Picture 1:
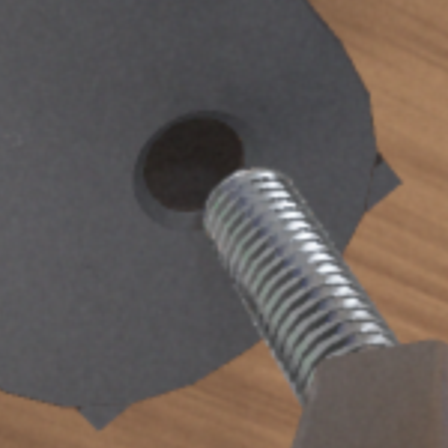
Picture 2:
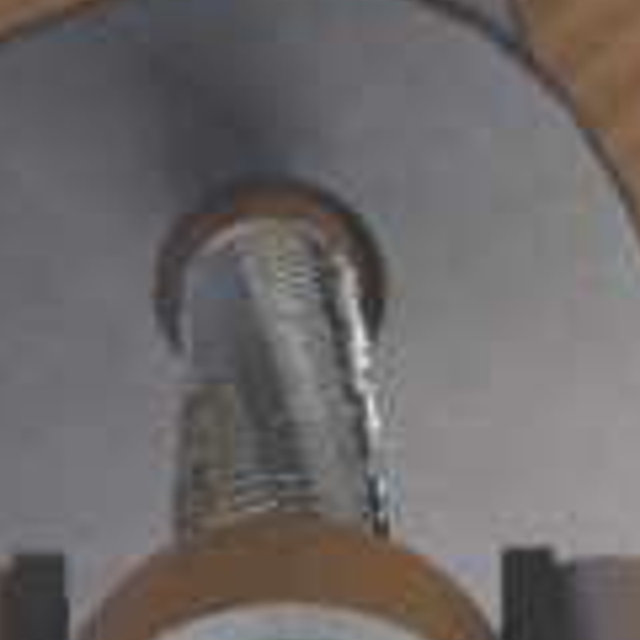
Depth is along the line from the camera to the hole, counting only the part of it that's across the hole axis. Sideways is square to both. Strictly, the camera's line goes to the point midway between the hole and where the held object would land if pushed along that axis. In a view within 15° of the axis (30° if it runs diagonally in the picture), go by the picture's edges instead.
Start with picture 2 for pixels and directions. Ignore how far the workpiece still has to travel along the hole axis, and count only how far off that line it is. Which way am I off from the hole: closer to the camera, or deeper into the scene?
Closer to the camera.
